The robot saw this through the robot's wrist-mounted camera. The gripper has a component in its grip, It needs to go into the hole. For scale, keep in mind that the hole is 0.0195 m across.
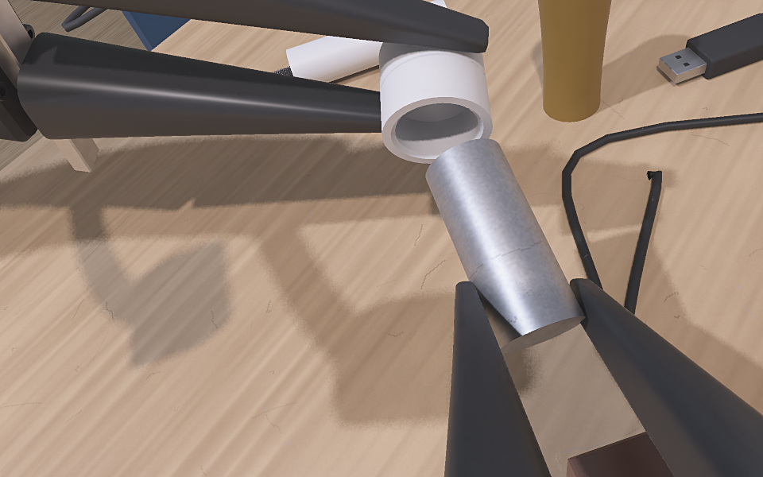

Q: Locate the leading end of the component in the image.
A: (463,163)
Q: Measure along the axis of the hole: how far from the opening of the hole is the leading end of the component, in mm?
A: 4.6 mm
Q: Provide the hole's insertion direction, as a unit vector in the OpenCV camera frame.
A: [-0.03, -0.90, 0.43]
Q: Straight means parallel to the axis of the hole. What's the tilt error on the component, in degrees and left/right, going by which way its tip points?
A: 16° left
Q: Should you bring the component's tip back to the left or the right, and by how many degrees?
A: The right, 16°
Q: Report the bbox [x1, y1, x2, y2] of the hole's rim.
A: [395, 106, 479, 156]
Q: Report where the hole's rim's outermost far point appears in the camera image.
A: (440,156)
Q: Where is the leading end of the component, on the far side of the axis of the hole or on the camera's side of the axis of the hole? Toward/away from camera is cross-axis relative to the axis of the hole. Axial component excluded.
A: Far side
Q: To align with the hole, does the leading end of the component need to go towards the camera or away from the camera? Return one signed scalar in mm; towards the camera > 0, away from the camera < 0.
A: 7.3
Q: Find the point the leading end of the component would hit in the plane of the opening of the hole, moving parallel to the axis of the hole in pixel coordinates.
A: (461,147)
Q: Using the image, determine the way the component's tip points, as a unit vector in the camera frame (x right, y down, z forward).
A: [-0.31, -0.86, 0.40]
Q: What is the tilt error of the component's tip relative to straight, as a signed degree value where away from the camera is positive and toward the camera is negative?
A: -4°
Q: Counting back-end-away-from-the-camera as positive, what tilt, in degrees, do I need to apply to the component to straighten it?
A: -4 degrees
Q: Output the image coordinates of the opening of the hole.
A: (437,133)
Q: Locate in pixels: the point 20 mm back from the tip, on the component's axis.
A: (496,235)
